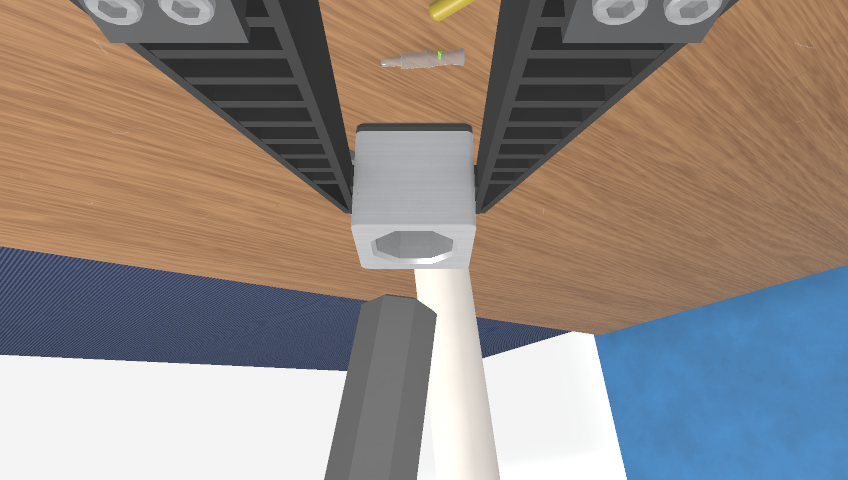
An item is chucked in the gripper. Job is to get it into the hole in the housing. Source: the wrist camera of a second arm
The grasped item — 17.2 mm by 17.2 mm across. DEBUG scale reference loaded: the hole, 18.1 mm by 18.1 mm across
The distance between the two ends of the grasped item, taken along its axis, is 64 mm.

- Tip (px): (399, 312)
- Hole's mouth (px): (414, 248)
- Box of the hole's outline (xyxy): [375, 232, 453, 262]
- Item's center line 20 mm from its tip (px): (386, 394)
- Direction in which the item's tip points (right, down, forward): [0.12, -0.78, 0.61]
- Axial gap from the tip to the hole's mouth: 14.9 mm
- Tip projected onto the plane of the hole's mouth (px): (400, 253)
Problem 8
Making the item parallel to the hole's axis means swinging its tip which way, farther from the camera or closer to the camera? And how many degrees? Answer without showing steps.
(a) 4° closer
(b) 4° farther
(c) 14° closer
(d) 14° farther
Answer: c
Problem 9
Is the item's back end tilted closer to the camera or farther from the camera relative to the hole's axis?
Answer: Closer
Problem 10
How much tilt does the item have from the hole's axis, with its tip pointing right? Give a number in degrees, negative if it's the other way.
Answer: 7
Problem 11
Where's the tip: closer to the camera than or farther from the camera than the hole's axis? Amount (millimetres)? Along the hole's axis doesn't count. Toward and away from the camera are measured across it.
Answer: 3.1 mm farther
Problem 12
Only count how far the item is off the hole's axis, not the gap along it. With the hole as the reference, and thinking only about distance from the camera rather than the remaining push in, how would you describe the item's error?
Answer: Further from the camera than the target
